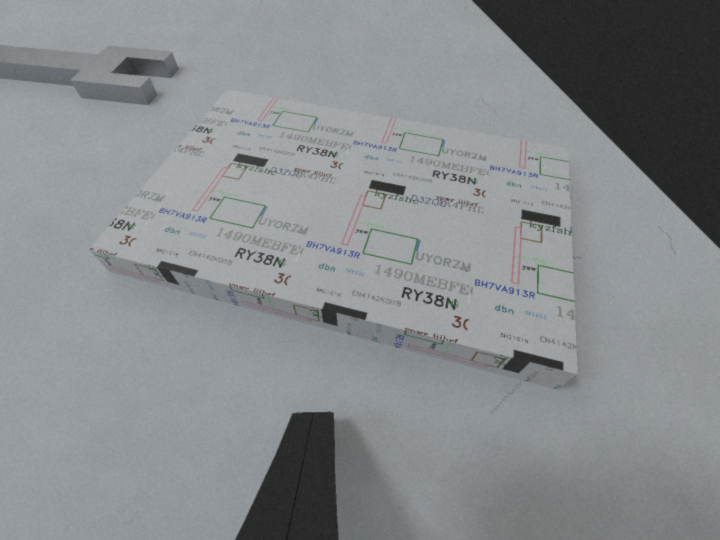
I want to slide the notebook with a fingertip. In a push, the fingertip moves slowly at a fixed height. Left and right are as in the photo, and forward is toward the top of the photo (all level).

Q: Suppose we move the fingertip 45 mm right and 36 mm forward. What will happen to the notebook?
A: It slides, and turns counterclockwise by about 15° (seen from above).

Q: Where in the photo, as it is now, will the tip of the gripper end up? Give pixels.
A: (476, 295)

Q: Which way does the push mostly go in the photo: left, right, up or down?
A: right
